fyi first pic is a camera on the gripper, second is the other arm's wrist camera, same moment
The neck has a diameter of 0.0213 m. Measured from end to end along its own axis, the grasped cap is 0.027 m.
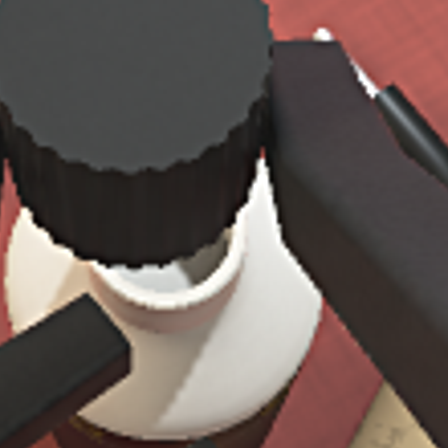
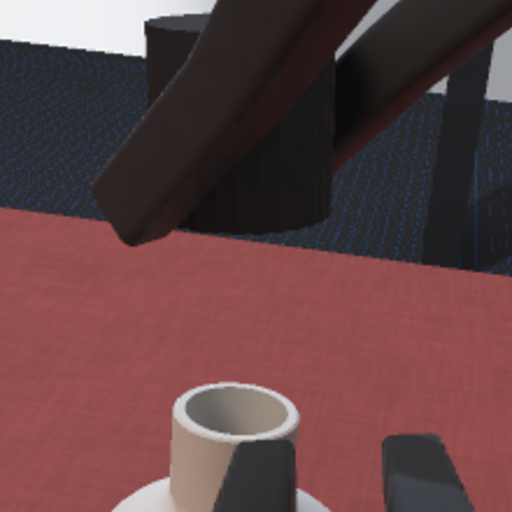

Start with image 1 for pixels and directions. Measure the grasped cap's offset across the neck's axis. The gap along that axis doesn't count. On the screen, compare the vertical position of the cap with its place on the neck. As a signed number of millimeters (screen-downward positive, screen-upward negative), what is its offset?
+1 mm
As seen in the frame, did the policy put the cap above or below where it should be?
Below
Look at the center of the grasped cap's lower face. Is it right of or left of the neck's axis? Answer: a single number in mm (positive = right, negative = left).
-4
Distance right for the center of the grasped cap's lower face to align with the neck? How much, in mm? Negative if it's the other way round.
4
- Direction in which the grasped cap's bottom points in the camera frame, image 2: [-0.01, 0.91, 0.42]
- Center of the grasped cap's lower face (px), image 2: [242, 210]
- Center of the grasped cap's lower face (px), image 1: [133, 150]
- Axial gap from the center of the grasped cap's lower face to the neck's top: 36 mm
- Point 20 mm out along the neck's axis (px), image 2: [245, 299]
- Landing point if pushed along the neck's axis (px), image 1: [135, 235]
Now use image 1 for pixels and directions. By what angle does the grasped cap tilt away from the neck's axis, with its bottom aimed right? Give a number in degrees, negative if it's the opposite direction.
0
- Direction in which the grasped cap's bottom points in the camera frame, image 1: [0.05, 0.46, 0.89]
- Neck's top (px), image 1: [165, 225]
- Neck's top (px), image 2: [236, 410]
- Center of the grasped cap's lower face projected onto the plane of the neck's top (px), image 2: [227, 419]
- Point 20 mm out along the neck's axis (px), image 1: [167, 181]
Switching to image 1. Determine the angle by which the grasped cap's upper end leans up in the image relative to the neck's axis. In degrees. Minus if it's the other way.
5
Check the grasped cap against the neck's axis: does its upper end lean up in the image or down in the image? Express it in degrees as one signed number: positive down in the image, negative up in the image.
-5
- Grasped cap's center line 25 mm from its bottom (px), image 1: [129, 48]
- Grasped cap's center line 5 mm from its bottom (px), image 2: [241, 177]
